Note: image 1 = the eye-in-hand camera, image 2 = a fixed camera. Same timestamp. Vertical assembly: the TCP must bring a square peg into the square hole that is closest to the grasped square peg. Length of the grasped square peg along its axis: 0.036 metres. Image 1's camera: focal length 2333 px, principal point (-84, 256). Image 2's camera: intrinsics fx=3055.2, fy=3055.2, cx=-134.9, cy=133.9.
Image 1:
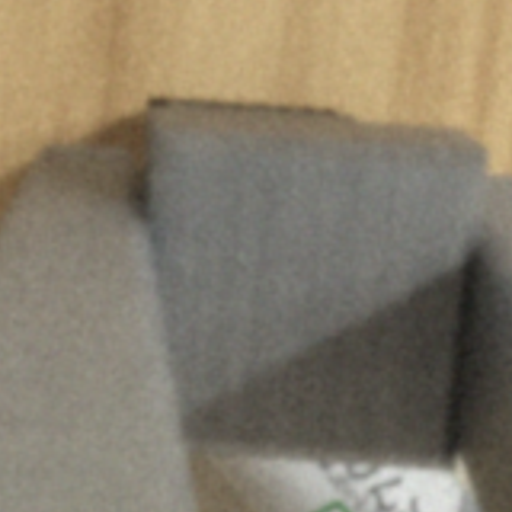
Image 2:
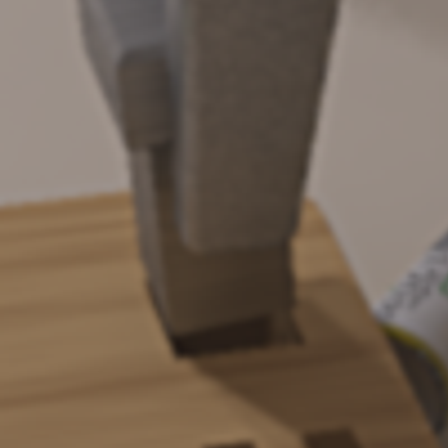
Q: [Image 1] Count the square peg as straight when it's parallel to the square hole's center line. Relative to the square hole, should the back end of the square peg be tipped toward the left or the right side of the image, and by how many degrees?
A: Toward the left side, 2.3 degrees
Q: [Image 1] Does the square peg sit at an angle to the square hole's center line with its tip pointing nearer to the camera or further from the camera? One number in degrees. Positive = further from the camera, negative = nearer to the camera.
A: 6.4
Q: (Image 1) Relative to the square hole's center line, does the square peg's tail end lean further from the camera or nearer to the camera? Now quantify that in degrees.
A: Nearer, 6.4°
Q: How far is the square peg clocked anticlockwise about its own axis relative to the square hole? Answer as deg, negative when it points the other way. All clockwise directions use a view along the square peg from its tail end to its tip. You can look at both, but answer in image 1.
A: 0.0
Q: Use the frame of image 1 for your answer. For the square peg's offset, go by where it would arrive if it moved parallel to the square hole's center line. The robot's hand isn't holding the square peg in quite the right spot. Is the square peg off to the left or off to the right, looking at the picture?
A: It's off to the right.
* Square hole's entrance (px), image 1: (233, 194)
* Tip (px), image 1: (251, 200)
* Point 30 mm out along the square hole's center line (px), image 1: (268, 332)
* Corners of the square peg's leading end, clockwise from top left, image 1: (166, 102), (353, 114), (336, 297), (151, 284)
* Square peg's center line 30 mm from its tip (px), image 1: (297, 284)
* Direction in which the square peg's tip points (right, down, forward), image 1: [0.05, -0.18, 0.98]
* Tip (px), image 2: (217, 282)
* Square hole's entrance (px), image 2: (223, 311)
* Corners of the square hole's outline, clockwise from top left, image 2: (143, 280), (269, 264), (305, 343), (175, 360)
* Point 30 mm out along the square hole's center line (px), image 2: (234, 64)
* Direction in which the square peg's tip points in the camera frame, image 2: [0.15, 0.80, 0.57]
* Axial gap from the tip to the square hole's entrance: 3 mm
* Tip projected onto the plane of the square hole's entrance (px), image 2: (216, 306)
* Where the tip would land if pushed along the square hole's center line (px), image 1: (248, 189)
